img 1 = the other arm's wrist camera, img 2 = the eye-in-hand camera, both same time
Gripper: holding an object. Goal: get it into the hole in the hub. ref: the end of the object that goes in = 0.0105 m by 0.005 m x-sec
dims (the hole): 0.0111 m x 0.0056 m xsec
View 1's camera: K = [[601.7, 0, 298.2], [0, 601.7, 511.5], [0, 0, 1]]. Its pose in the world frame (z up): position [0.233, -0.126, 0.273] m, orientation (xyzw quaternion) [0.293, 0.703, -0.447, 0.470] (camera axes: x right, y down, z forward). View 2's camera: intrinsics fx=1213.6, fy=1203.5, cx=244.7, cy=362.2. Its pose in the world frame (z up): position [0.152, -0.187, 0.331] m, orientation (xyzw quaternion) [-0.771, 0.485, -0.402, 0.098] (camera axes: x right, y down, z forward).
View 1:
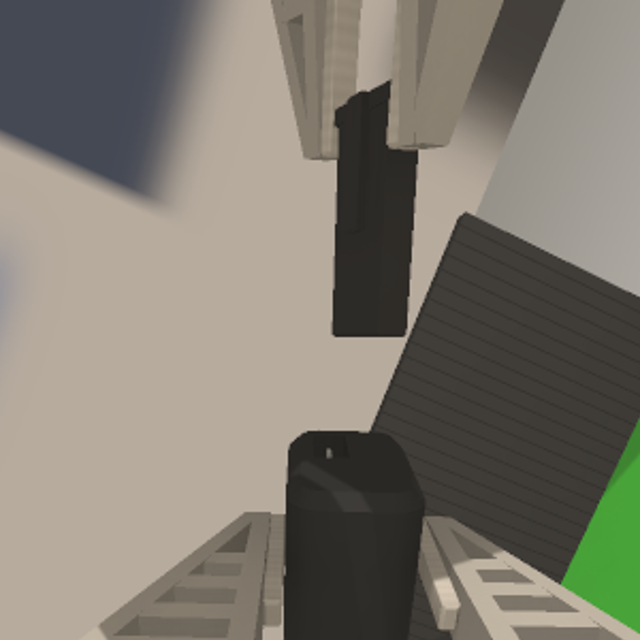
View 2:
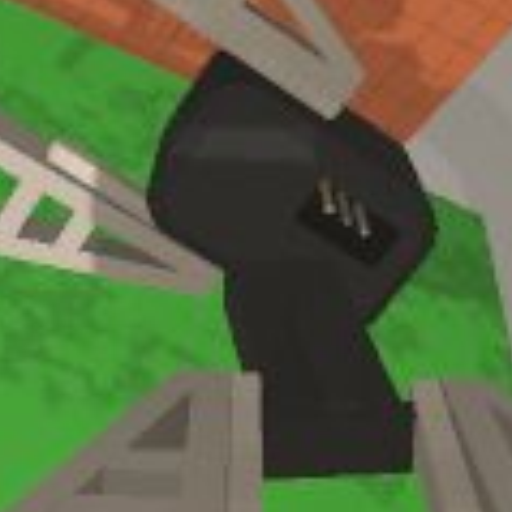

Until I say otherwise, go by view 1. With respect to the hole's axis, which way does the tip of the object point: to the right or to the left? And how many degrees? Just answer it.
1.2° right
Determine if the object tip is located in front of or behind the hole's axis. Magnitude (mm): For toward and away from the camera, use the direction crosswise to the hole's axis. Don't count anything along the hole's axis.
6.9 mm in front
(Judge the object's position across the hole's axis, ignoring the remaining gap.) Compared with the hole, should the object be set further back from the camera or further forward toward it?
Further back
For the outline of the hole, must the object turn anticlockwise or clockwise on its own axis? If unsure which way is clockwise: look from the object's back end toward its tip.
Clockwise
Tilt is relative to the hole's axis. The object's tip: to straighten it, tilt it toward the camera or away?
Away, by 10.0°.
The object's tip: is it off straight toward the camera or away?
Toward, by 10.0°.
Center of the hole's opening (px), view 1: (330, 445)
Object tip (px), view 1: (367, 336)
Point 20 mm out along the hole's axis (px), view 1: (336, 319)
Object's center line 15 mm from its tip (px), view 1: (373, 220)
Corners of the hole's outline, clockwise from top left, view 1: (312, 434), (345, 435), (349, 458), (313, 457)
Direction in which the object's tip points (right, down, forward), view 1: [-0.02, 0.96, 0.27]
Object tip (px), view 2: (277, 280)
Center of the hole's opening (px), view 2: (348, 225)
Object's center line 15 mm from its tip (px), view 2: (305, 357)
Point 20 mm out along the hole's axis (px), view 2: (363, 291)
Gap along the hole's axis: 18.8 mm
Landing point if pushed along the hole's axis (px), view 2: (273, 219)
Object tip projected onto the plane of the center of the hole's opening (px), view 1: (358, 462)
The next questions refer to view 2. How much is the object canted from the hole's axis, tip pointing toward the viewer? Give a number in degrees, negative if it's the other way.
6.6
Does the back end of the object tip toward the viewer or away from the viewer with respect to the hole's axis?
Away
